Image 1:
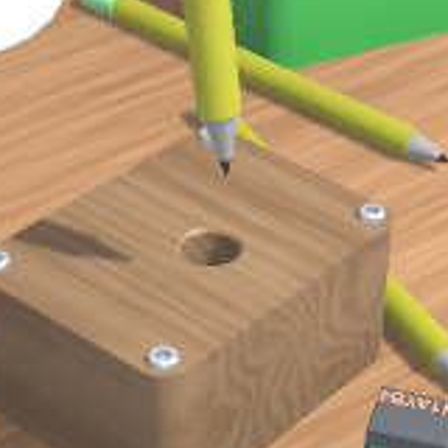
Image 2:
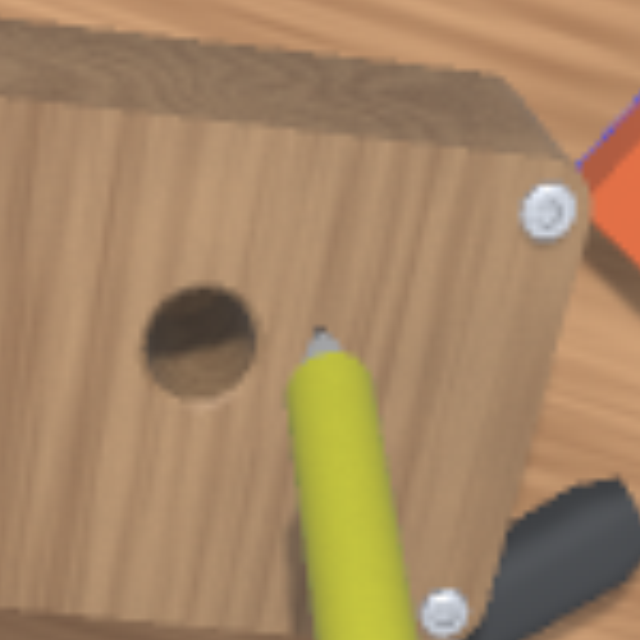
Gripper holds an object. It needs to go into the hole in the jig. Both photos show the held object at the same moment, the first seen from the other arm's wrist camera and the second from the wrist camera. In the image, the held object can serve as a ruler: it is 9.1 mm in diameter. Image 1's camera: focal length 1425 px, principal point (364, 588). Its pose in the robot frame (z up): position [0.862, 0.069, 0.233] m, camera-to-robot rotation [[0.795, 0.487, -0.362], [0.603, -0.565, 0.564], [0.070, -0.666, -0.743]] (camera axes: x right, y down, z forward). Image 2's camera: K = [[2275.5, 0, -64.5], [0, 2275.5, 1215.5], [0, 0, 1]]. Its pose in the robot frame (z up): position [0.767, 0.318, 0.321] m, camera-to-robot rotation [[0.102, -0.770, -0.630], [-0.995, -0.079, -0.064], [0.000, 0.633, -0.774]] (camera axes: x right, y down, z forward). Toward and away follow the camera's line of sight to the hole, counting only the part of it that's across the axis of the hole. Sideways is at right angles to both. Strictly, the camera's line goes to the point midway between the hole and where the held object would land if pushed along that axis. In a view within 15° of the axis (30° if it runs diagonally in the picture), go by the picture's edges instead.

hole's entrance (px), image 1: (210, 246)
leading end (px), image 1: (226, 173)
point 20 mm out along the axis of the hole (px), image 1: (209, 169)
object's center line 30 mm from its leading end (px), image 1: (209, 28)
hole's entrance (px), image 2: (201, 348)
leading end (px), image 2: (319, 330)
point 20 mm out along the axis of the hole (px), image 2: (217, 407)
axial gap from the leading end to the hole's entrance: 27.9 mm
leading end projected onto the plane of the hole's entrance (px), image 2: (288, 252)
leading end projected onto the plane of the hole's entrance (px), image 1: (226, 284)
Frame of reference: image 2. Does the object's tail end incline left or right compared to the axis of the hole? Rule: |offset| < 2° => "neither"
left
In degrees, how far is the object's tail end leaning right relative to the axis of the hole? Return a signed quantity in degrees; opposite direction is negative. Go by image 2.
-6
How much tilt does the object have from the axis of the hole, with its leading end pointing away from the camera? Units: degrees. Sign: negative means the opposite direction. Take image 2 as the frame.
-7
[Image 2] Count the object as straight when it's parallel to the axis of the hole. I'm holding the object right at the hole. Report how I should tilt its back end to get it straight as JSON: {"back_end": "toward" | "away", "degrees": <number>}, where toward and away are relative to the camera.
{"back_end": "toward", "degrees": 7}
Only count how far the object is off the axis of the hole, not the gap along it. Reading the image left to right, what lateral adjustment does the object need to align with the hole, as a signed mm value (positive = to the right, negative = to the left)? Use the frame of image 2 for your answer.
-13.1 mm
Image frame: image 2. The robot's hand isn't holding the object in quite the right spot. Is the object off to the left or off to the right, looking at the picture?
It's off to the right.
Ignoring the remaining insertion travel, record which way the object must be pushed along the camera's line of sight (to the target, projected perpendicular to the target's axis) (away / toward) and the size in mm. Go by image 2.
Away, 6.7 mm
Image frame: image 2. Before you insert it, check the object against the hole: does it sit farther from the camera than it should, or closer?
Closer
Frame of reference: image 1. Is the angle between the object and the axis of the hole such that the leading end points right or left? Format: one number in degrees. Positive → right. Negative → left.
6
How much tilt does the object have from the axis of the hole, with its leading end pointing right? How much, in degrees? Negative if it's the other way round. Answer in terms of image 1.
6
